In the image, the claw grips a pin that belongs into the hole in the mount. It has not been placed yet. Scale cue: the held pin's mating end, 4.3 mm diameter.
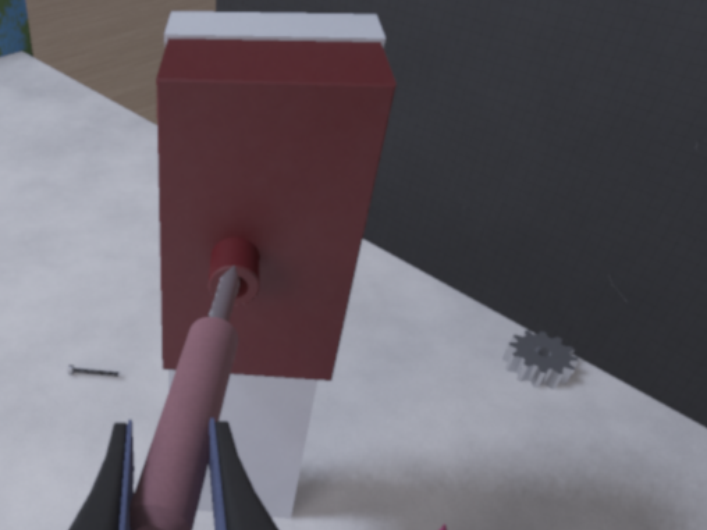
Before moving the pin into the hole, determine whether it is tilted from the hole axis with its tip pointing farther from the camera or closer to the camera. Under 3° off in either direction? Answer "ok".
Farther
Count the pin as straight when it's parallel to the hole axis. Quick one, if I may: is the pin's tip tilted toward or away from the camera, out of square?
Away
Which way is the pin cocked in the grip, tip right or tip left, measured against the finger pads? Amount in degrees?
Right, 13.4°
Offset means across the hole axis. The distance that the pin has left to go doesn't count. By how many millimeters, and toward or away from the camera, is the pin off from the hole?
7 mm toward the camera.
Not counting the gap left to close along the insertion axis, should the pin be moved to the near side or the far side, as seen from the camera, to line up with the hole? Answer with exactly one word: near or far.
far
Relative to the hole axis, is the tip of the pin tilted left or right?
Right
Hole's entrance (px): [233, 287]
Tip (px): [234, 266]
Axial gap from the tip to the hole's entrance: 2 mm
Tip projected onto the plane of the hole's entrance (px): [234, 261]
